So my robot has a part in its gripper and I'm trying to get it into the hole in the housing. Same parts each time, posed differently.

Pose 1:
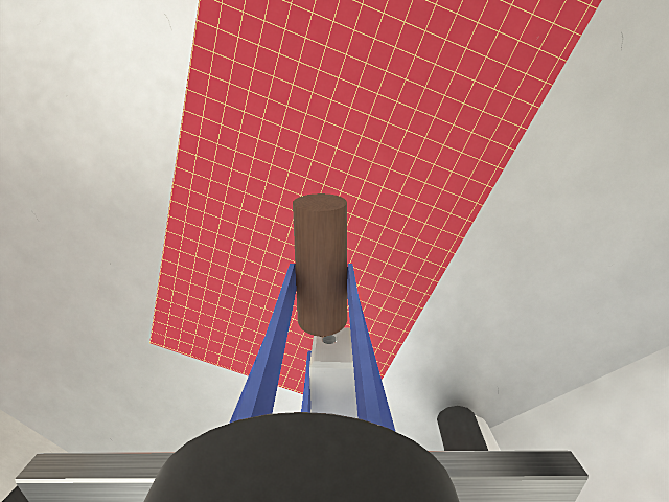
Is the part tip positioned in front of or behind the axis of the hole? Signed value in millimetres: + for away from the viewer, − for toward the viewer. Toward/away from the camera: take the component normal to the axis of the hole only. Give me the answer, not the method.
-2.6
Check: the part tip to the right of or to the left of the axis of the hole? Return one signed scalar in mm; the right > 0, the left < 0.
-4.1
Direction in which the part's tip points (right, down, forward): [0.00, 0.88, 0.47]
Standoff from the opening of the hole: 6.7 mm

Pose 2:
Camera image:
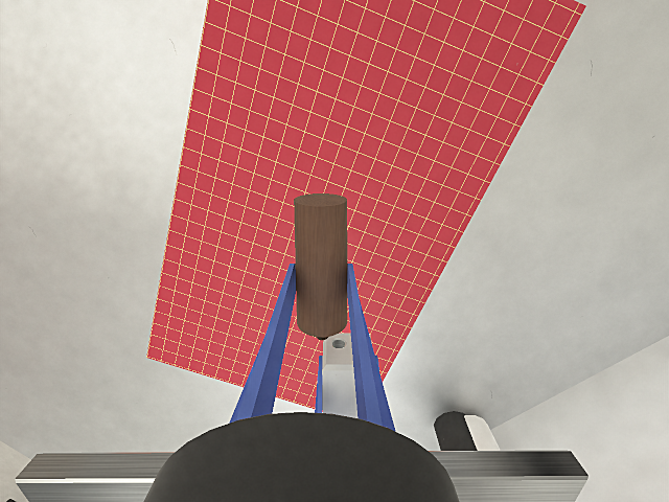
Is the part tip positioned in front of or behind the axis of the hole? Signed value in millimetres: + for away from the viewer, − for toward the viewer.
-15.2
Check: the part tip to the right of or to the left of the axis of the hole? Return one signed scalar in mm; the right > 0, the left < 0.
-10.5
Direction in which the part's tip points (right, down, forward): [-0.01, 0.92, 0.40]
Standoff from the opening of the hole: 18.4 mm

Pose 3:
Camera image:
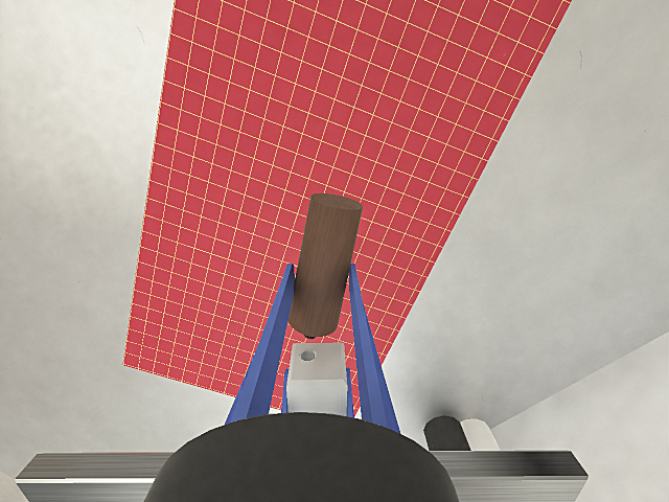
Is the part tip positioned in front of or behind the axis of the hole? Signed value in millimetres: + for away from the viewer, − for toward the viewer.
2.7
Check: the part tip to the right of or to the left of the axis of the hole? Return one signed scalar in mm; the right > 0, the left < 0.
1.8
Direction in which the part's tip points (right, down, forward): [-0.19, 0.90, 0.40]
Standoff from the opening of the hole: 12.5 mm

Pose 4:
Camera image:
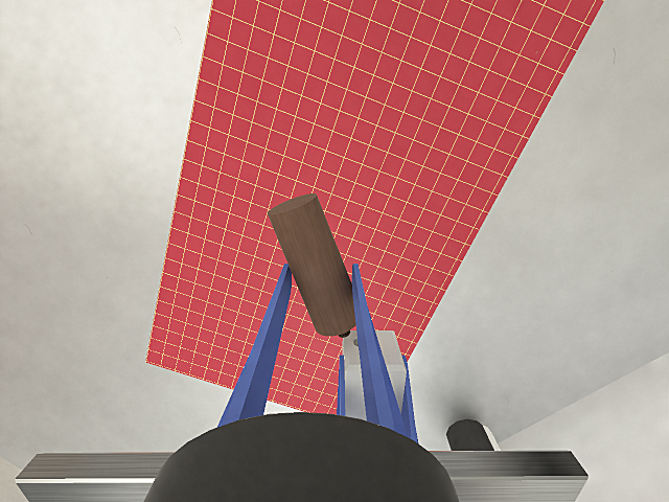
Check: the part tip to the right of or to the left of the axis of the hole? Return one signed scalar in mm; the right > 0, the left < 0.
-10.1
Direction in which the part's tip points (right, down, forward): [0.32, 0.87, 0.38]
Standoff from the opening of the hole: 5.4 mm

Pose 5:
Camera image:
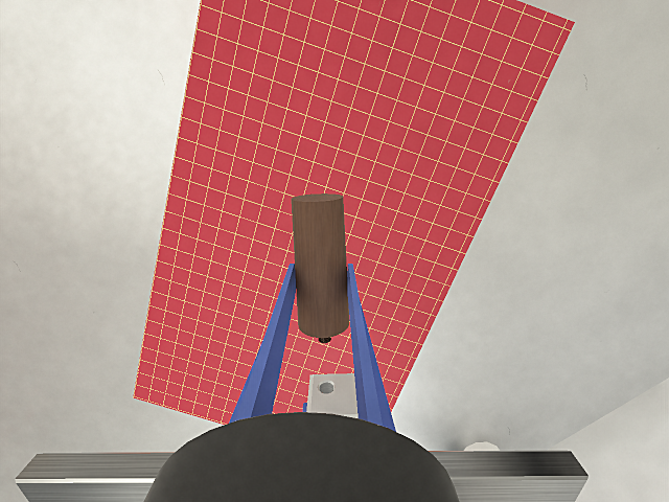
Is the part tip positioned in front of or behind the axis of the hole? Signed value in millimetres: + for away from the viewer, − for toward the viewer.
11.5
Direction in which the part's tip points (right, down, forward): [0.03, 0.95, 0.32]
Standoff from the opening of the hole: 24.4 mm

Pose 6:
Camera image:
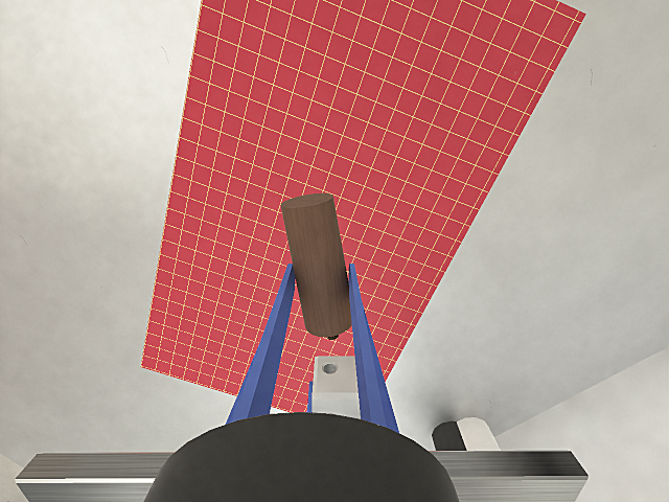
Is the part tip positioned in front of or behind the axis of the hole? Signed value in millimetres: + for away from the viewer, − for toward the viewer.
-3.8
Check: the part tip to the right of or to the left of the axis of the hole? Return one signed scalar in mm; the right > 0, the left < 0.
1.7
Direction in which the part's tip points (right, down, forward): [0.15, 0.91, 0.39]
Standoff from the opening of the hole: 29.2 mm

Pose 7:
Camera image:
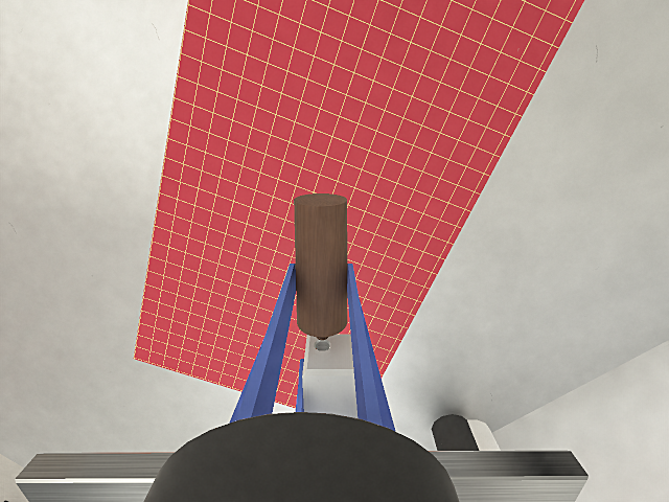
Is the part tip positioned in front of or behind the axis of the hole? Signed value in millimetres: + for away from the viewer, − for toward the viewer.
0.0
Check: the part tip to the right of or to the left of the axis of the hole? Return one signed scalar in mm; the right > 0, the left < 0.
0.0
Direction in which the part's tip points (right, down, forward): [-0.01, 0.92, 0.40]
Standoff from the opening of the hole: 6.7 mm

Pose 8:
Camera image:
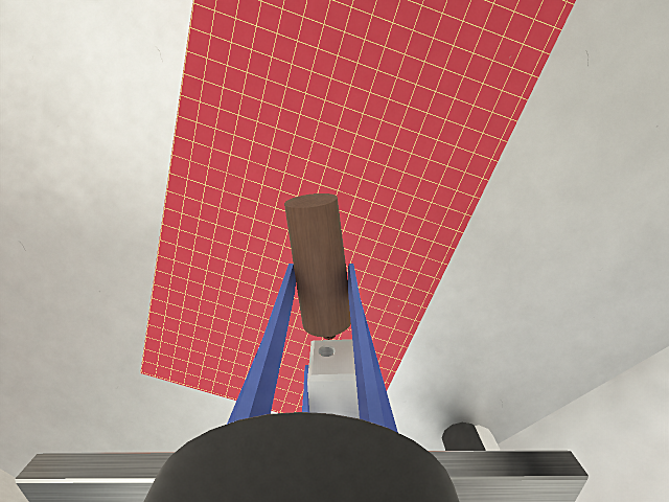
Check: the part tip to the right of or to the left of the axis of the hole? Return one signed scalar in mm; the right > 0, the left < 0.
2.2
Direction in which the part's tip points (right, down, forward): [0.10, 0.91, 0.41]
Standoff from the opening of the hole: 11.4 mm
